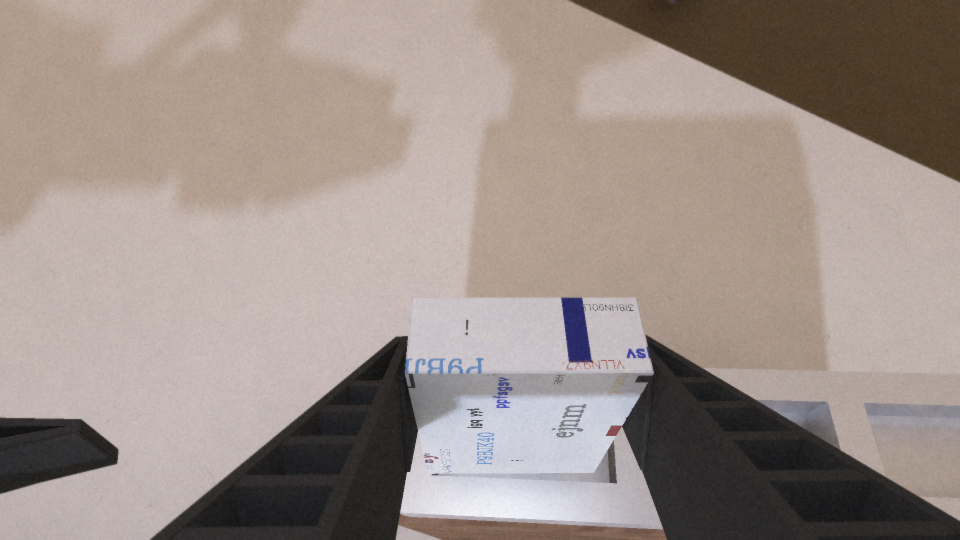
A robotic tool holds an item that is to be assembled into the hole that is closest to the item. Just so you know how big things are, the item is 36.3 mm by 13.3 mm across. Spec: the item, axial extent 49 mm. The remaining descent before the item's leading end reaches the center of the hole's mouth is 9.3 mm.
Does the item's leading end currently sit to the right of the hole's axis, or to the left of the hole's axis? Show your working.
Bottom at (509,443), hole at (523,434)
Gap along the axis ≈ 9.3 mm
Pushed straight in, it lands at (510,451)
Its miss has a component of 13.3 px to the left
Scale that way ≈ 4.12 px/mm
Offset = 13.3 / 4.12 = 3.2 mm
Answer: left
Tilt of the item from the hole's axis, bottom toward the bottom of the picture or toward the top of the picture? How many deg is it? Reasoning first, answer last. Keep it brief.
Bottom at (509,443)
30 mm back along its center line: (518,386)
If it were straight, that would be at (506,409)
The difference has a component of 22.9 px toward the top of the picture
At about 5.52 px/mm, that's 22.9 / 5.52 = 4.1 mm
Its tail end leans asin(4.1 / 30) = 8° that way, so its bottom points toward the bottom of the picture
Answer: 8 degrees down
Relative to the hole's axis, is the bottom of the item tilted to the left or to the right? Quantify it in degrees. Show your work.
Bottom at (509,443)
30 mm back along its center line: (518,386)
If it were straight, that would be at (506,409)
The difference has a component of 13.3 px to the right
At about 5.58 px/mm, that's 13.3 / 5.58 = 2.4 mm
Its tail end leans asin(2.4 / 30) = 5° that way, so its bottom points to the left
Answer: 5 degrees left
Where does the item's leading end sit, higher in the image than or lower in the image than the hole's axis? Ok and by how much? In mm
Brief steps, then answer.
Bottom at (509,443), hole at (523,434)
Gap along the axis ≈ 9.3 mm
Pushed straight in, it lands at (510,451)
Its miss has a component of 16.6 px toward the bottom of the picture
Scale that way ≈ 4.24 px/mm
Offset = 16.6 / 4.24 = 3.9 mm
Answer: 3.9 mm lower
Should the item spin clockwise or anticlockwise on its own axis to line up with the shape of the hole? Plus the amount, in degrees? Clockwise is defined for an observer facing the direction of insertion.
4 degrees clockwise
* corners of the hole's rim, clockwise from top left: (439,390), (610,395), (616,483), (431,475)
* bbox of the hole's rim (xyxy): [431, 390, 616, 483]
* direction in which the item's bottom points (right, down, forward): [-0.01, 0.60, 0.80]
